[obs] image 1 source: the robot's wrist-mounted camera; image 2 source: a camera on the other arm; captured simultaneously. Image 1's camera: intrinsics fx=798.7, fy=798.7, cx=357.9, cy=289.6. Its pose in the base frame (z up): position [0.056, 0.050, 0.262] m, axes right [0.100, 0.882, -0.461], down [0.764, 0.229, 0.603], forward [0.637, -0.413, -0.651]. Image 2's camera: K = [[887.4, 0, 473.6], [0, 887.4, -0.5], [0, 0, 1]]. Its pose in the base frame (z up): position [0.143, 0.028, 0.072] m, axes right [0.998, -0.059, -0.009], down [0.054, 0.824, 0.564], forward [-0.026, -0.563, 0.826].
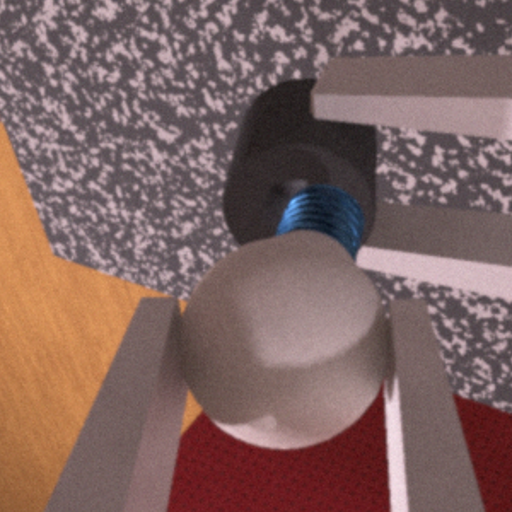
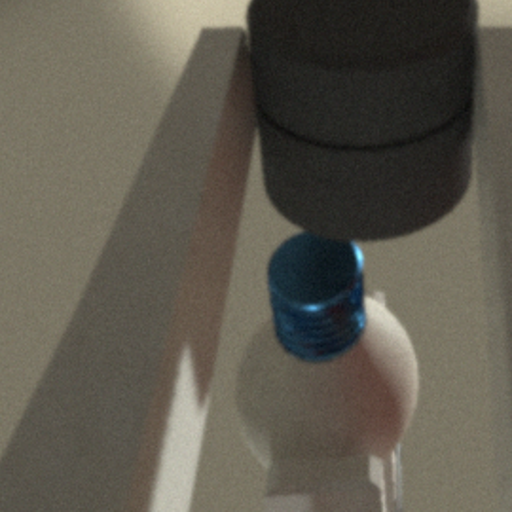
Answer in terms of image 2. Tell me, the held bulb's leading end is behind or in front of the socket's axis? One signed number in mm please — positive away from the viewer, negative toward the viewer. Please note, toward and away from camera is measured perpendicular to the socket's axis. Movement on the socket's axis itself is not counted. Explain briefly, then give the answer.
Image 2: leading end at (314, 264), socket at (369, 169)
Image 1: leading end at (326, 216), socket at (298, 212)
Let g be the gap along the axis, d the offset away from image 2's camera, and s the offset to the right in image 2
s ≈ -7.2 mm
In image 2 it looks 11.2 mm out along the axis: 0.76 g - 0.65 d - 0.03 s = 11.2
In image 1 it looks 4.1 mm across the axis (right is positive): -1.0 d + 0.05 s = 4.1
Solving: g = 10.6 mm, d = -4.5 mm
Answer: -4.5

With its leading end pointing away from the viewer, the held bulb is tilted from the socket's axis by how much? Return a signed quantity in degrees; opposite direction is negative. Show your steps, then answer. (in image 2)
Leading end at (314, 264)
30 mm back along its center line: (328, 395)
If it were straight, that would be at (326, 420)
The difference has a component of 23.8 px away from the viewer
At about 6.26 px/mm, that's 23.8 / 6.26 = 3.8 mm
Its tail end leans asin(3.8 / 30) = 7° that way, so its leading end points toward the viewer
Answer: -7

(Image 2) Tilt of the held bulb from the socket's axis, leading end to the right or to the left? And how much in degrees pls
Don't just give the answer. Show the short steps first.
Leading end at (314, 264)
30 mm back along its center line: (328, 395)
If it were straight, that would be at (326, 420)
The difference has a component of 3.4 px to the right
At about 7.23 px/mm, that's 3.4 / 7.23 = 0.5 mm
Its tail end leans asin(0.5 / 30) = 1° that way, so its leading end points to the left
Answer: Left, 1 degree

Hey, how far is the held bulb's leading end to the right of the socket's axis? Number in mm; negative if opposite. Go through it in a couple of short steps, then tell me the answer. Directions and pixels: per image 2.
Leading end at (314, 264), socket at (369, 169)
Gap along the axis ≈ 10.6 mm
Pushed straight in, it lands at (309, 199)
Its miss has a component of 61.1 px to the left
Scale that way ≈ 8.47 px/mm
Offset = 61.1 / 8.47 = 7.2 mm
Answer: -7.2

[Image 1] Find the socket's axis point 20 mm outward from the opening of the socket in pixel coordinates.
(287, 291)

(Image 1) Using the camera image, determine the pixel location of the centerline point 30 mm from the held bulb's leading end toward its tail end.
(280, 359)

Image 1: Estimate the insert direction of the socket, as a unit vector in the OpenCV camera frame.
[0.02, -0.64, 0.77]

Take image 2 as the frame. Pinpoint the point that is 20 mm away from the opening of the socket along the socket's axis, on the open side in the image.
(372, 285)

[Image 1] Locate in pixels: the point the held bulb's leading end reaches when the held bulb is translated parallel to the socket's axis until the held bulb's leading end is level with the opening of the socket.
(329, 178)

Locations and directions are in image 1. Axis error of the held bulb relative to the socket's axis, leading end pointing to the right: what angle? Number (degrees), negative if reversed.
7

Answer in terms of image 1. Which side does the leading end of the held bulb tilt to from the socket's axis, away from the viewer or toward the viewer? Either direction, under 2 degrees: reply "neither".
neither
